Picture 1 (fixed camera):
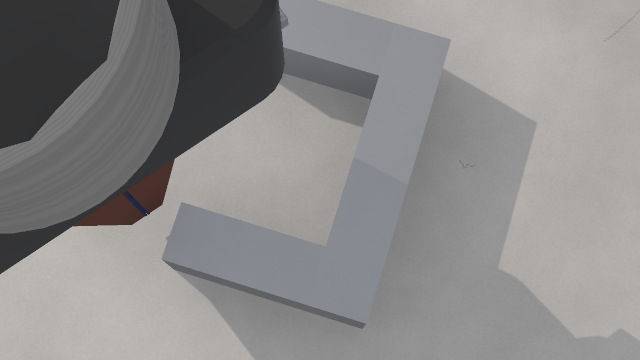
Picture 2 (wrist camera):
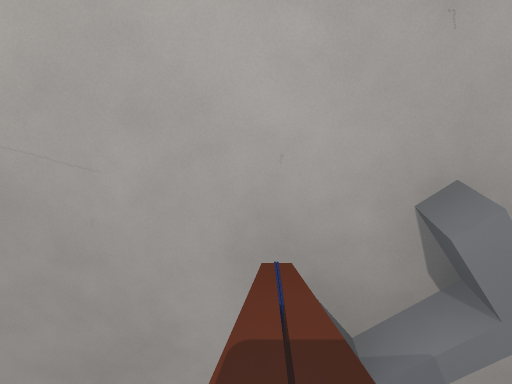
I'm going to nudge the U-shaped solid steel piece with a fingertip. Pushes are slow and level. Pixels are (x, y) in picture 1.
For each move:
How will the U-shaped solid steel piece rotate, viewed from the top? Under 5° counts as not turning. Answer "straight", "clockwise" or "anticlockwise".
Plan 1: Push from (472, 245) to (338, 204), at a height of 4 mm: clockwise
